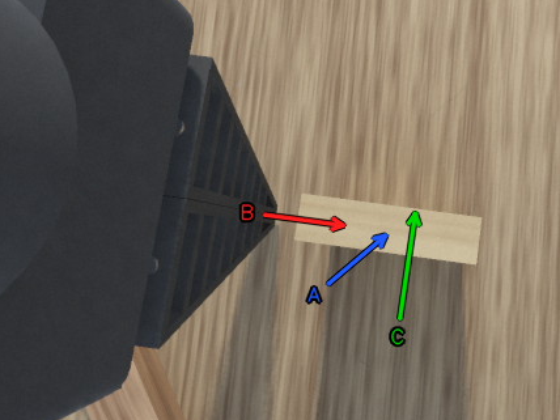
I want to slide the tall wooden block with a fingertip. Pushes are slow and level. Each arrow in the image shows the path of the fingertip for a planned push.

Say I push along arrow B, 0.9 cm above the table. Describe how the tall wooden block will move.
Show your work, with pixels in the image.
The push goes from [264, 214] to [343, 225].
In the image, it goes mostly right.
The center of mass is at [392, 231].
The push's line passes through the center of mass.
Pushing right, through the center of mass, slides it with almost no turn.
Answer: It slides along with almost no turn.
